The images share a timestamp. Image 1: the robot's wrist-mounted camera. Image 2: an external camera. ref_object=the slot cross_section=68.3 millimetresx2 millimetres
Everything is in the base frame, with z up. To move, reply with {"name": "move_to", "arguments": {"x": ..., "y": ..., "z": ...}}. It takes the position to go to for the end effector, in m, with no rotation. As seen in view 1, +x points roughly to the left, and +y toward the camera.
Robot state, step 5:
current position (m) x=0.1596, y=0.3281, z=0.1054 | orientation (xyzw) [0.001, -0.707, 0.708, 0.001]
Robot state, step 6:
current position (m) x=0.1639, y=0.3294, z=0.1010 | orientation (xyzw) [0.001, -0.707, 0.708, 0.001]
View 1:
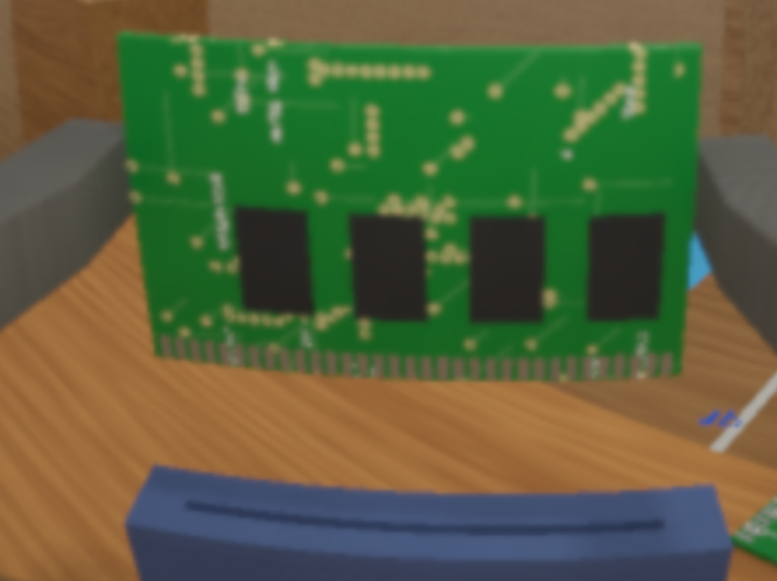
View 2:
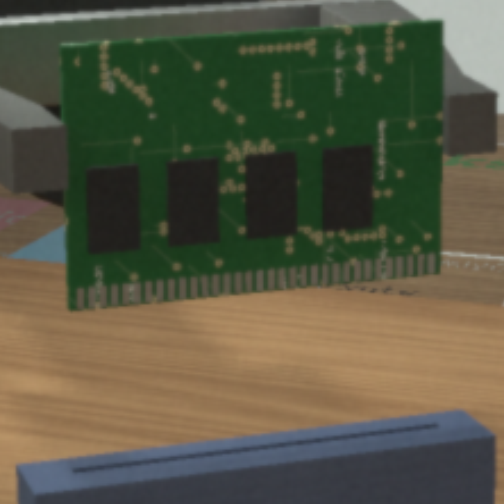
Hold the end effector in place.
{"name": "move_to", "arguments": {"x": 0.1639, "y": 0.3294, "z": 0.1010}}
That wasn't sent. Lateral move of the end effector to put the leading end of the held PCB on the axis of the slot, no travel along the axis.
{"name": "move_to", "arguments": {"x": 0.1639, "y": 0.3292, "z": 0.1010}}
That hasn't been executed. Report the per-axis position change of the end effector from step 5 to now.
x=0.0043, y=0.0013, z=-0.0044
